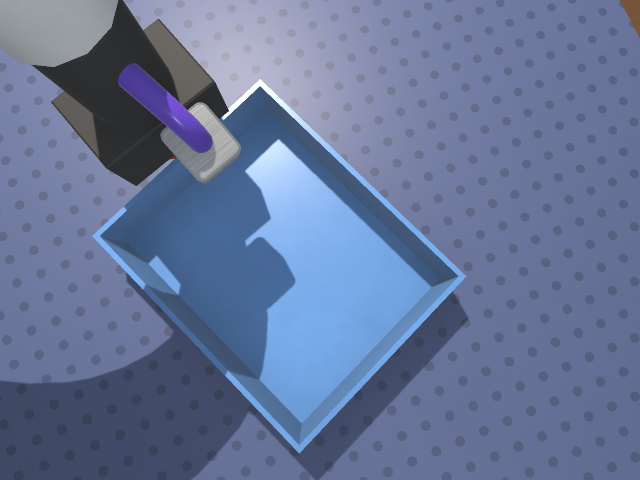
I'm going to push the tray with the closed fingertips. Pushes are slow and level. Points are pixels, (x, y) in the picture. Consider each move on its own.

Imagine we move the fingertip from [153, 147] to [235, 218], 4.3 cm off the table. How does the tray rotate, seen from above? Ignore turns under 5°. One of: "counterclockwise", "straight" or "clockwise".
straight

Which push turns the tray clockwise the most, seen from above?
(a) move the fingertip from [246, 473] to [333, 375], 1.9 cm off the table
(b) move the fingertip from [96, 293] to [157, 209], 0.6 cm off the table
(b)

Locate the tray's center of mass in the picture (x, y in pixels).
[282, 259]

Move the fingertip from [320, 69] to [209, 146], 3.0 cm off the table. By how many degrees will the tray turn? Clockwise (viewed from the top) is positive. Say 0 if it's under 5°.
-25

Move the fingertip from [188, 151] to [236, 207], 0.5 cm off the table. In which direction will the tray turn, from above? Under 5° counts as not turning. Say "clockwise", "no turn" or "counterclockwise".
no turn

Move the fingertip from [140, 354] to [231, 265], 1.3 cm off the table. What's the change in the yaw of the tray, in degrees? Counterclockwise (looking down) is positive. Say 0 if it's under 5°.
-14

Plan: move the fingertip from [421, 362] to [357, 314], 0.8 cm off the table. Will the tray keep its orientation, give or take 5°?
Yes

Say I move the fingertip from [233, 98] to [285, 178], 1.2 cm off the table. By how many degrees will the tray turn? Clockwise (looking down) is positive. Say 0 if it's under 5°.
9

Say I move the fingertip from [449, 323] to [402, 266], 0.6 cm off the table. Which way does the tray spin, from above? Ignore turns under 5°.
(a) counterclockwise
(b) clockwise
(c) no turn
a

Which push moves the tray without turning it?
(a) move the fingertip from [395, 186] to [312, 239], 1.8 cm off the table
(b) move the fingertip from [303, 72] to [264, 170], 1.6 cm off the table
(a)

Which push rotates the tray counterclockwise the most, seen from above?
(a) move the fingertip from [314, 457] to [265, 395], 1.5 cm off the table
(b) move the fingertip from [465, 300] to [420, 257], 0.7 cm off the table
(b)
